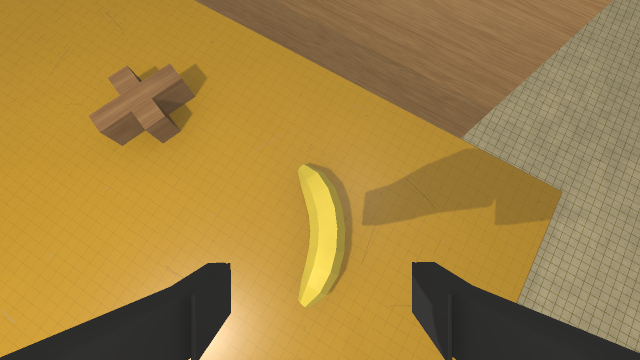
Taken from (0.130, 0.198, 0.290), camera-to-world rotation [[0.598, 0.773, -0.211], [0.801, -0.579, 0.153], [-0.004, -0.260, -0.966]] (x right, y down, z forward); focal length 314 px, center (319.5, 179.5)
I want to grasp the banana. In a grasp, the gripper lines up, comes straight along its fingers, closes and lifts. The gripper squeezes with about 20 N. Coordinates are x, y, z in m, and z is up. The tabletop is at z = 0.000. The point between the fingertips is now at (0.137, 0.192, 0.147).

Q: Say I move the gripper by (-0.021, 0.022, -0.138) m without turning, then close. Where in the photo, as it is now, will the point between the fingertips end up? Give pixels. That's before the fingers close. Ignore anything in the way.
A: (327, 240)

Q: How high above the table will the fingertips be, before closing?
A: 0.010 m

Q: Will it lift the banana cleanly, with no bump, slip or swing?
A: Yes.

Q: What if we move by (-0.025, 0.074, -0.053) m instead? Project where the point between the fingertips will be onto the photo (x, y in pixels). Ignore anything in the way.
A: (390, 176)

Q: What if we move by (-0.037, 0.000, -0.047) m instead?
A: (284, 230)

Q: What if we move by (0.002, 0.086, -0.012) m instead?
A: (458, 182)

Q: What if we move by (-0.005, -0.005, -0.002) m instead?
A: (305, 285)
